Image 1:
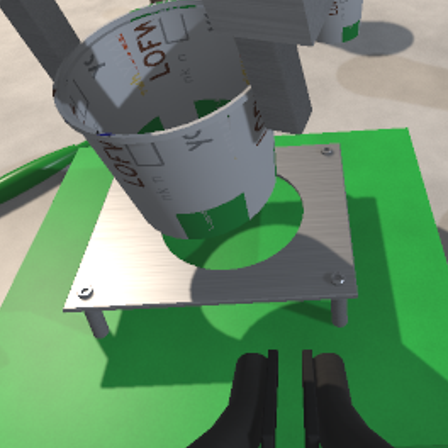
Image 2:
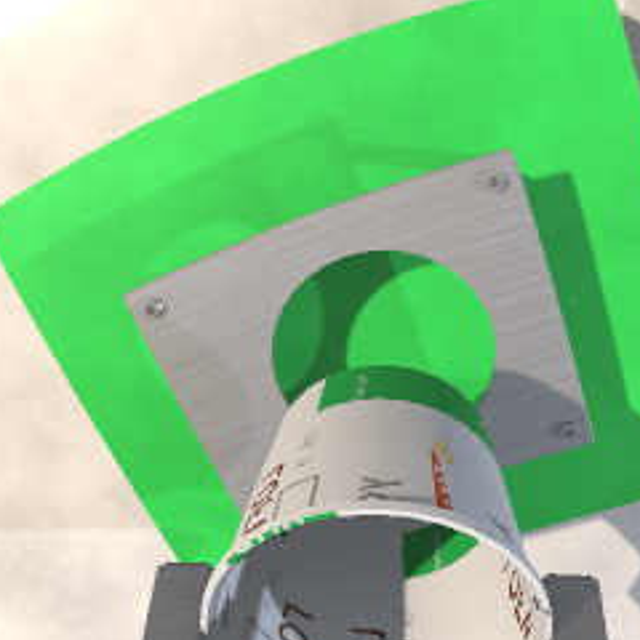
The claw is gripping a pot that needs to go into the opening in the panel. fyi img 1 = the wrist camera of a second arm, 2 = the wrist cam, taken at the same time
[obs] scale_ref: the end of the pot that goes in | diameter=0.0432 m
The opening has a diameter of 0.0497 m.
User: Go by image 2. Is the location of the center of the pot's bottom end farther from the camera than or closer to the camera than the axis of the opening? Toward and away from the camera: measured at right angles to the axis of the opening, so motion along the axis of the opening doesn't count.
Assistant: Farther
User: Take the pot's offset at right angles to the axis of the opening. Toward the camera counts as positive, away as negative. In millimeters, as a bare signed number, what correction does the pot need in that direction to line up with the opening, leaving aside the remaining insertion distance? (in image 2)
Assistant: 11.6
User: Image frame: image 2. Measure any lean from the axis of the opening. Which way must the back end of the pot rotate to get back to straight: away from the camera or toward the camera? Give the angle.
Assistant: Toward the camera, 9°
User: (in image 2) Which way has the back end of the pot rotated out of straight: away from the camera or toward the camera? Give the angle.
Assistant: Away from the camera, 9°
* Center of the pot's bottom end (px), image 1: [207, 179]
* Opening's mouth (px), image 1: [232, 213]
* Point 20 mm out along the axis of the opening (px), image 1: [224, 168]
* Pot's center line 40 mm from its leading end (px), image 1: [172, 81]
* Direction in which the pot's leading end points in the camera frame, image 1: [0.14, 0.75, 0.65]
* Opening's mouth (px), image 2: [383, 357]
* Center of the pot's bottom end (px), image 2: [383, 456]
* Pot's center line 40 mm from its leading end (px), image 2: [377, 604]
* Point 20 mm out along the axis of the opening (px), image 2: [381, 393]
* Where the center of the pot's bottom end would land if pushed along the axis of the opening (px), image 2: [385, 404]
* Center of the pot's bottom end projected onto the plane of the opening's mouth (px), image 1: [218, 237]
